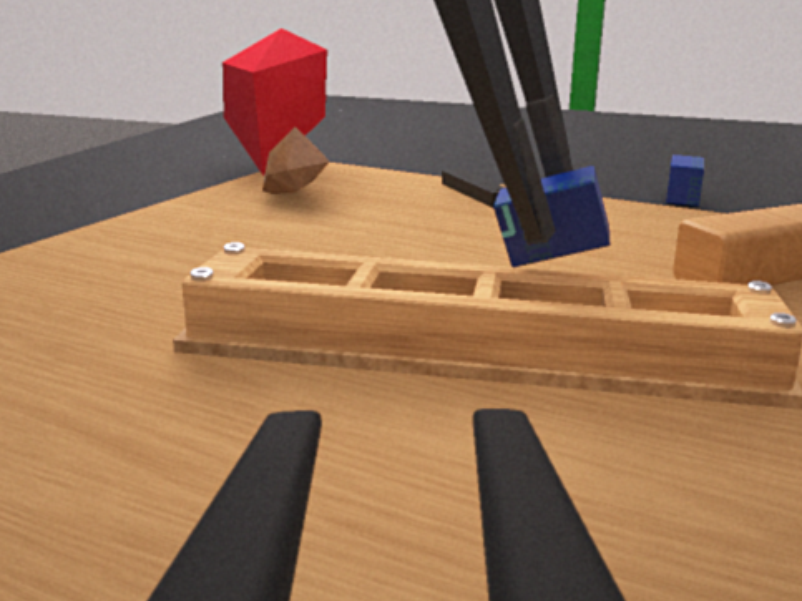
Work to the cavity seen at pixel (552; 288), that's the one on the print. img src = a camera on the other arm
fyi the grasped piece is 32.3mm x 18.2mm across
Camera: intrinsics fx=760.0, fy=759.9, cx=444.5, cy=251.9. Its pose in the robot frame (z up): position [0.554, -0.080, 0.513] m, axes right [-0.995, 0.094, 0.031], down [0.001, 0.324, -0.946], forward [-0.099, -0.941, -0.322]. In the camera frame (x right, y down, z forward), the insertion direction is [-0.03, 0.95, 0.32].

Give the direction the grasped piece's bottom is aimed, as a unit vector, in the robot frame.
[-0.33, 0.03, -0.94]
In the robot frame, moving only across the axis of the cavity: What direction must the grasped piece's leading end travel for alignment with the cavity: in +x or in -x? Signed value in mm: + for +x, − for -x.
+6.1
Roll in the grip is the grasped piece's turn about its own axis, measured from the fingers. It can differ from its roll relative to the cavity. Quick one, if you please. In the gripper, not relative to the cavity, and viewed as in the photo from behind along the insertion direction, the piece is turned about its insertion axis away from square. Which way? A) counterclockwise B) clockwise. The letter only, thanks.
A
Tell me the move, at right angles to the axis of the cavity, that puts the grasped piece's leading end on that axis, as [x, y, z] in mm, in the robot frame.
[6.1, 15.2, 0.0]
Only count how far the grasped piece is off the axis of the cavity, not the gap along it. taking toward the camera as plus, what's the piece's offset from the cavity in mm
-16.2 mm
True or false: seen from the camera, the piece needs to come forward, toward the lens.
True
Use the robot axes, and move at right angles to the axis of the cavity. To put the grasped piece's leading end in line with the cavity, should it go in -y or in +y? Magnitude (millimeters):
+y, 15.2 mm
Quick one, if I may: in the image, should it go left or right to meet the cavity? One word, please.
left
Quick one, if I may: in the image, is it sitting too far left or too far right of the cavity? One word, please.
right
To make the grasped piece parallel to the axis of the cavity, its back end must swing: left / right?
right
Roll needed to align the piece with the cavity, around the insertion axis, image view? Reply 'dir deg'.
ccw 3.1
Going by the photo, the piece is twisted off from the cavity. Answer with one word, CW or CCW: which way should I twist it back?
CCW
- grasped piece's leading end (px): (561, 247)
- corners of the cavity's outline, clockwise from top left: (501, 274), (603, 282), (607, 304), (497, 295)
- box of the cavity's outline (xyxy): [497, 274, 607, 304]
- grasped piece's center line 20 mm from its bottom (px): (545, 191)
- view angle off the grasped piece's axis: 70.0°
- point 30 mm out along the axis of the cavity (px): (559, 195)
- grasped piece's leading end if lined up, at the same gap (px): (554, 263)
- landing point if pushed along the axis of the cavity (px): (559, 271)
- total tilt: 19.5°
